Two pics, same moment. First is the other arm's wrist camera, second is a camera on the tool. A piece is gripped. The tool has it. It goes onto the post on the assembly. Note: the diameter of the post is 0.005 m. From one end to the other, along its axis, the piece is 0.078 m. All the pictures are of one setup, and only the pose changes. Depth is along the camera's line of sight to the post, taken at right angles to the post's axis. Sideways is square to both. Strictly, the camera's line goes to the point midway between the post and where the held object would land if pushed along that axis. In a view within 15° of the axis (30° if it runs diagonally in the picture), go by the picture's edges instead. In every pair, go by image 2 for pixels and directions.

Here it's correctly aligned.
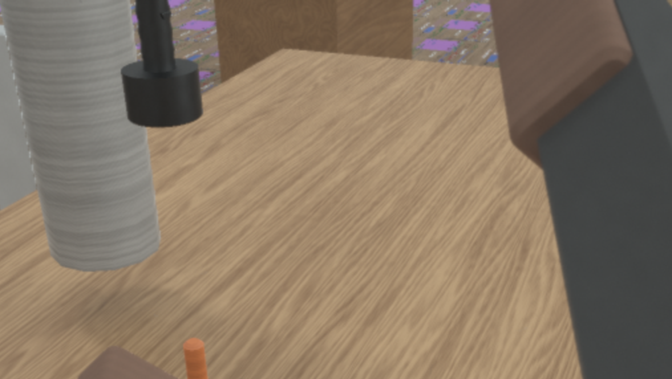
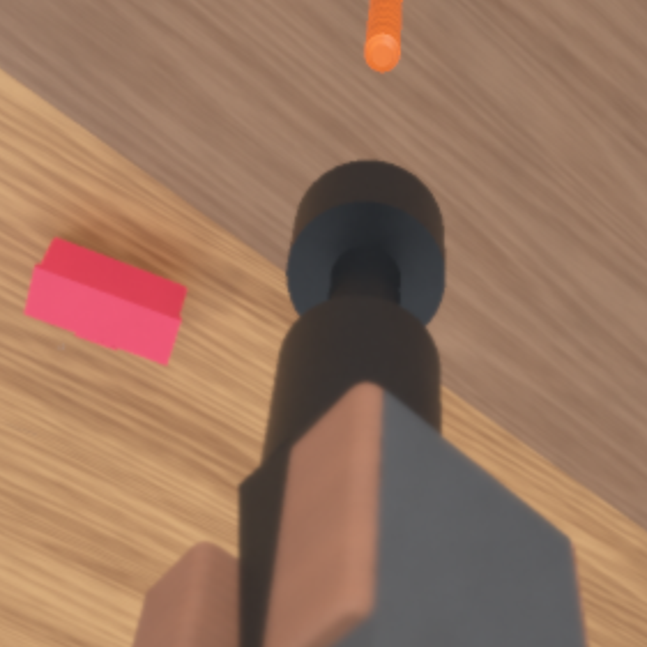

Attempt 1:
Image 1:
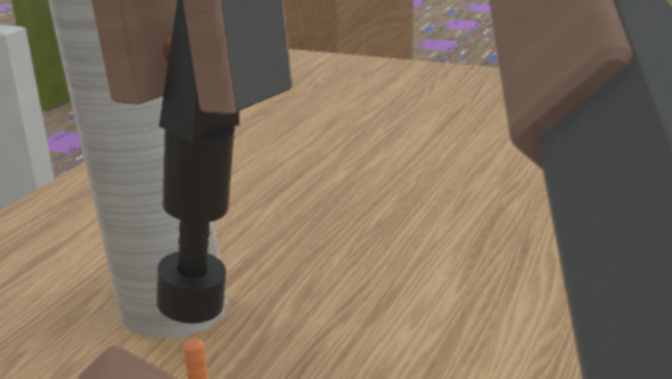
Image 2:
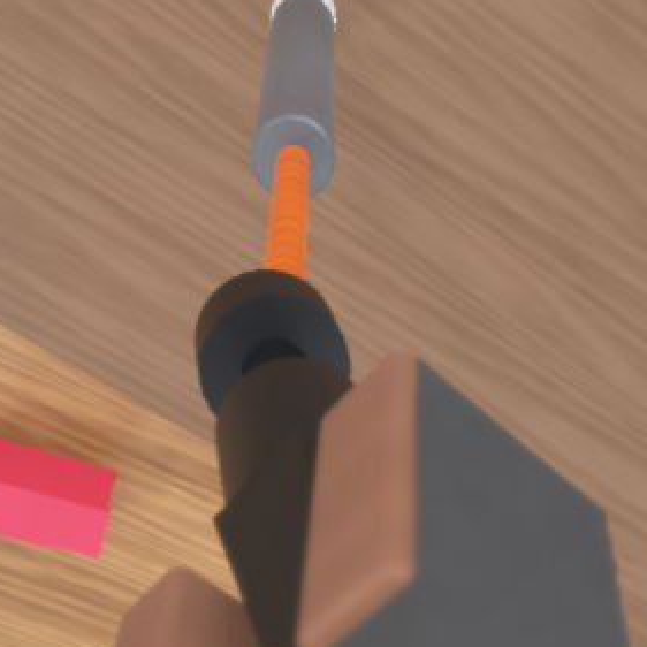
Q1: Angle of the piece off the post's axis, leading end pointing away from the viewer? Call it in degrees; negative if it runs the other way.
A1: 9

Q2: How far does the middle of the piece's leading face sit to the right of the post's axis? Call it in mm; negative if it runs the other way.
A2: -1
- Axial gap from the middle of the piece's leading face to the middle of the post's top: 10 mm

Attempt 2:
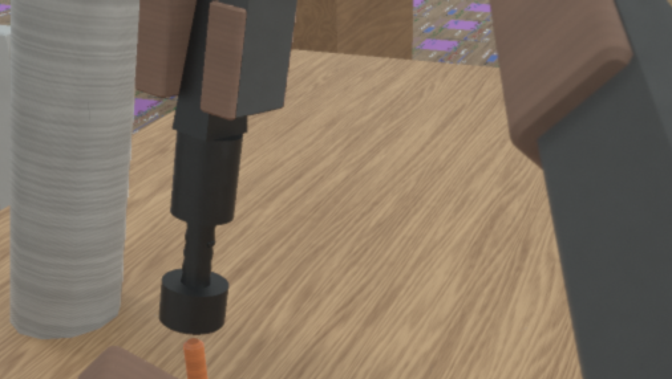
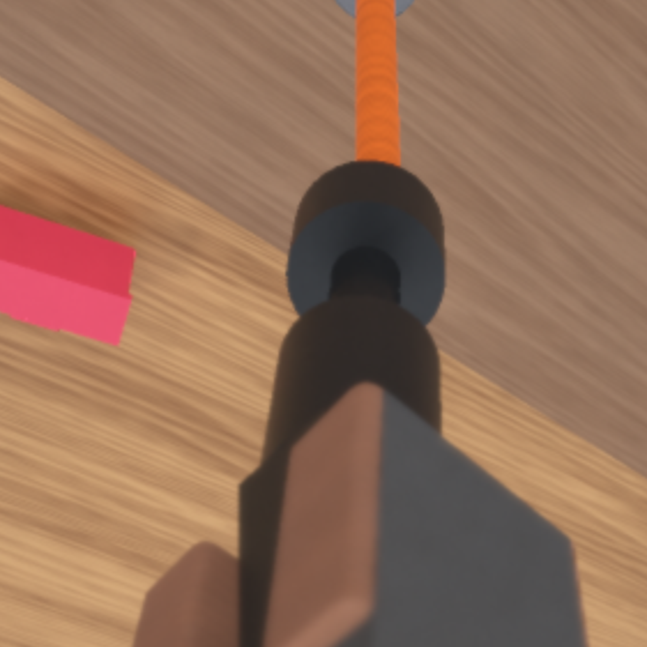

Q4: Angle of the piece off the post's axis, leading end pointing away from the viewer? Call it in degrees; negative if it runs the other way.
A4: 11

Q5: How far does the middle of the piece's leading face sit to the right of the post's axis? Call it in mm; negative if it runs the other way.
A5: -1
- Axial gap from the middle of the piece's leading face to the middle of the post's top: 5 mm

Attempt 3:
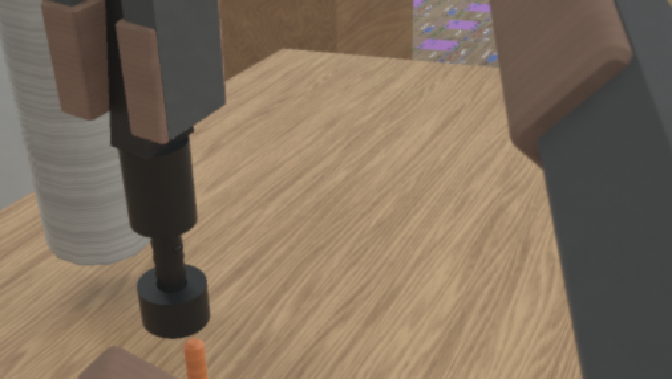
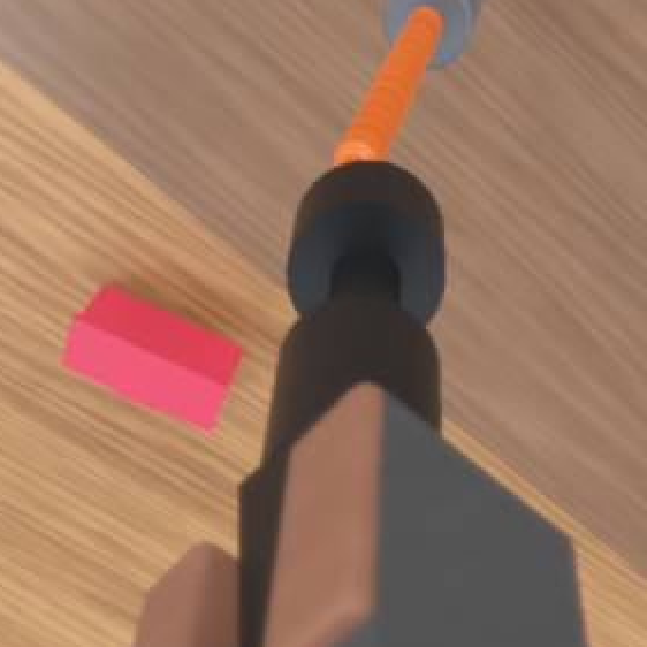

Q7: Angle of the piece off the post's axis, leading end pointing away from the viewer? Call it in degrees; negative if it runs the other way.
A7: 4

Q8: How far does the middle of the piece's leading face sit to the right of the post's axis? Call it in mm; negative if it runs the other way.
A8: 4
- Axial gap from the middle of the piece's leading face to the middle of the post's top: 9 mm
